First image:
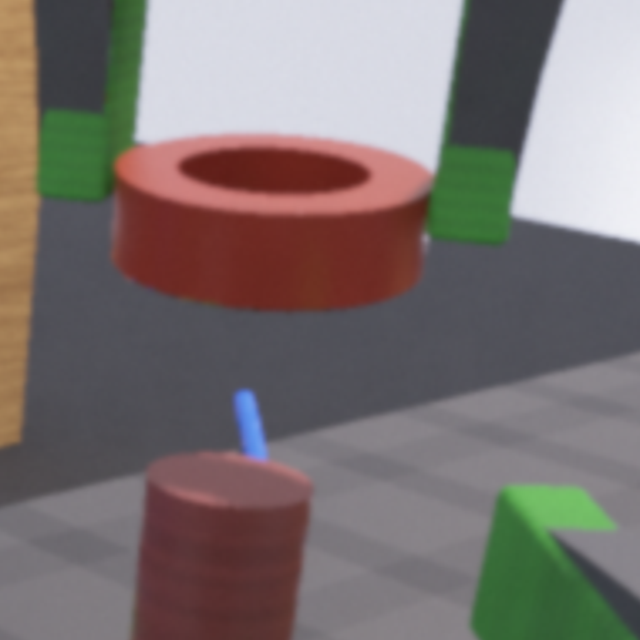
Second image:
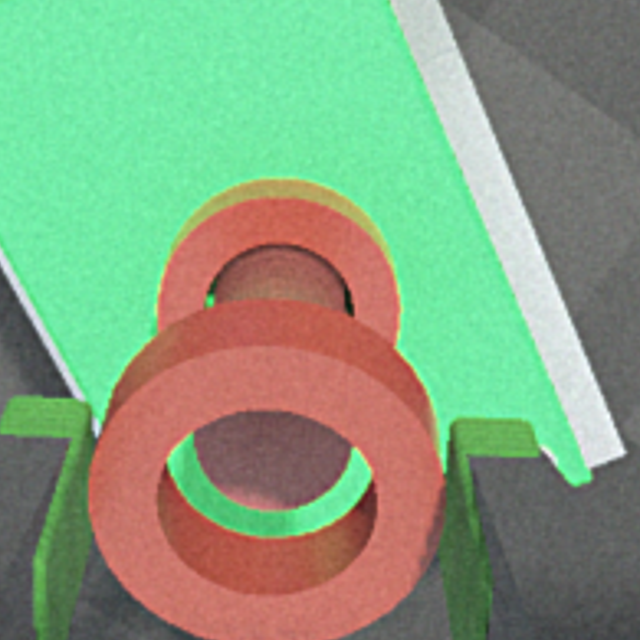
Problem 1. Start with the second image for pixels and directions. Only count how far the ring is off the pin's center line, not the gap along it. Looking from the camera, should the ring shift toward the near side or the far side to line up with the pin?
Far side
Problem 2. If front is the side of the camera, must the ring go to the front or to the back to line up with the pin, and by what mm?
To the back, 7.1 mm.
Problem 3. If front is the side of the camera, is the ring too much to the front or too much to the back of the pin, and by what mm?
Too much to the front, 7.1 mm.
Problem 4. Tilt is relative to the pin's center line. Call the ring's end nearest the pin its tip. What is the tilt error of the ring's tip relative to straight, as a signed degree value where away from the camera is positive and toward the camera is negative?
-6°
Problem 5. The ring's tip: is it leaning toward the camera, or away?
toward
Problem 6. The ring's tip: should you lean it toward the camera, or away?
away
